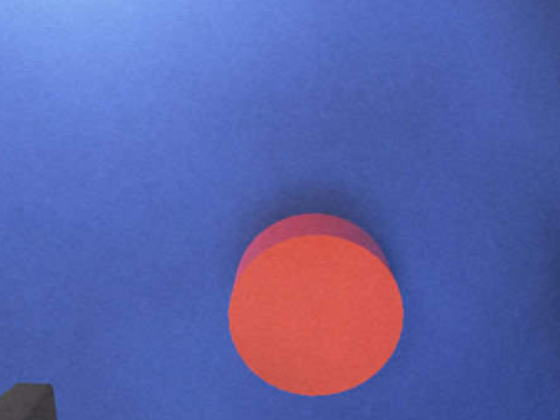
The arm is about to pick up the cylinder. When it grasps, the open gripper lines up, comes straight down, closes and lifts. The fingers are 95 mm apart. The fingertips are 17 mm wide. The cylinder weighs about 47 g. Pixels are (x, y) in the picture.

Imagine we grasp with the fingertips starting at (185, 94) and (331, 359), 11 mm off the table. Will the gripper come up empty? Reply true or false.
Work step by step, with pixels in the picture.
Way in: a finger hits the cylinder at (308, 393).
Answer: true
